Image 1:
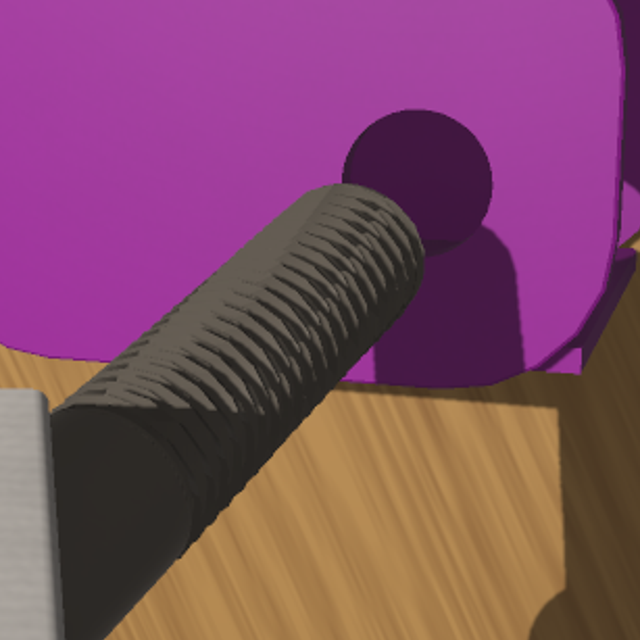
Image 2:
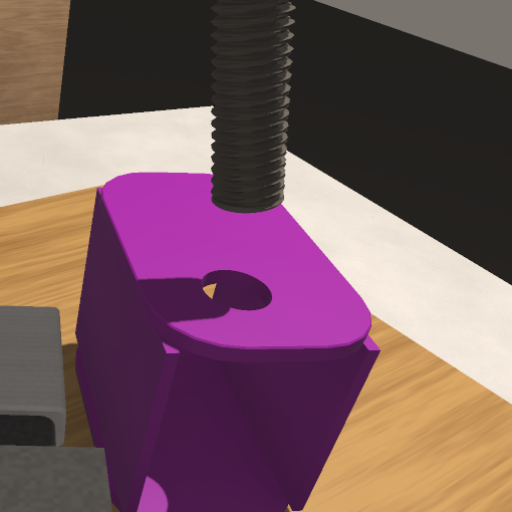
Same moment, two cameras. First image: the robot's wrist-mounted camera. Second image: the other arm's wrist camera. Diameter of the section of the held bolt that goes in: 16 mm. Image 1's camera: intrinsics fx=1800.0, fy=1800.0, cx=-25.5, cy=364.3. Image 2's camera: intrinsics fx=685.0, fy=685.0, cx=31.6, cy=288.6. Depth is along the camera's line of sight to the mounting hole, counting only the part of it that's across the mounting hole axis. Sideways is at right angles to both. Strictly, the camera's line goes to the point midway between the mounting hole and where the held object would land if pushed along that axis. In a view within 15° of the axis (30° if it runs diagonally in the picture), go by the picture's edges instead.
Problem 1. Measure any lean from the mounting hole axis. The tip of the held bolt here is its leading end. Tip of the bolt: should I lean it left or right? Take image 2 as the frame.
Left.
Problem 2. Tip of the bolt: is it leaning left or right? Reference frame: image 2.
Right.
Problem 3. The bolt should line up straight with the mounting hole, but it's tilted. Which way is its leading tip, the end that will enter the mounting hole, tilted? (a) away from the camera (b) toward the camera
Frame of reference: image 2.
b
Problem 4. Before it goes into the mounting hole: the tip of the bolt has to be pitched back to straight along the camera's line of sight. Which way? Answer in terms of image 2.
Away from the lens
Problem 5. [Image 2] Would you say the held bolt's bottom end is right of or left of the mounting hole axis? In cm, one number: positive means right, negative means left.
-0.4
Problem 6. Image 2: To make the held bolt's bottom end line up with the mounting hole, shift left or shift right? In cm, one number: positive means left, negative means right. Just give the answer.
-0.4
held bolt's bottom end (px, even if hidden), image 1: (353, 252)
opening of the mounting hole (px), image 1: (415, 184)
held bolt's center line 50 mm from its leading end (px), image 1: (122, 476)
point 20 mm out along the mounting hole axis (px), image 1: (374, 215)
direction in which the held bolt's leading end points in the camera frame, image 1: [0.53, -0.41, 0.74]
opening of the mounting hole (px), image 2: (236, 289)
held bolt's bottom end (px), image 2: (246, 200)
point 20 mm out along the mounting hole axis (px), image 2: (258, 216)
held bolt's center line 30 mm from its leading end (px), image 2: (251, 61)
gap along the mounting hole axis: 2.3 cm
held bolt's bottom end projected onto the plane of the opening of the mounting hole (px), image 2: (221, 286)
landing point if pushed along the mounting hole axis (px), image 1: (403, 212)
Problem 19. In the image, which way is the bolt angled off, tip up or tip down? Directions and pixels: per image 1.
Tip up
